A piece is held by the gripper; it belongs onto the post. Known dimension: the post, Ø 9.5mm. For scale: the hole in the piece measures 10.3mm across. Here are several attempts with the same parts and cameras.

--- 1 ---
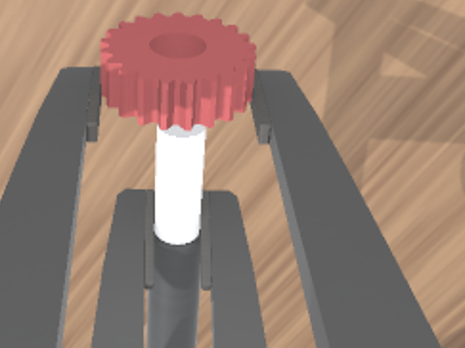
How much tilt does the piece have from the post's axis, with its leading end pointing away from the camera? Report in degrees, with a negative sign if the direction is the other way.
0
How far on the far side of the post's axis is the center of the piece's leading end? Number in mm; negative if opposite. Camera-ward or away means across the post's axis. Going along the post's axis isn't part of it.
-1.6
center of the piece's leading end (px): [176, 88]
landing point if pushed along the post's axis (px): [174, 128]
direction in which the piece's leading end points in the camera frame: [-0.02, 0.87, 0.49]

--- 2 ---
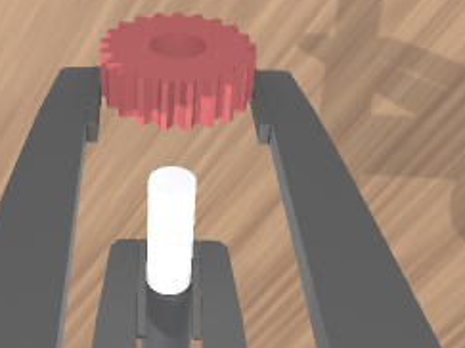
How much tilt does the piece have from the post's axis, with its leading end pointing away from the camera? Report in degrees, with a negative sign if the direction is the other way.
0
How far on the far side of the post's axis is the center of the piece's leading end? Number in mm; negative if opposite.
0.0
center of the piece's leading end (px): [176, 88]
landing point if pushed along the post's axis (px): [172, 180]
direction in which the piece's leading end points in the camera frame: [-0.02, 0.87, 0.49]
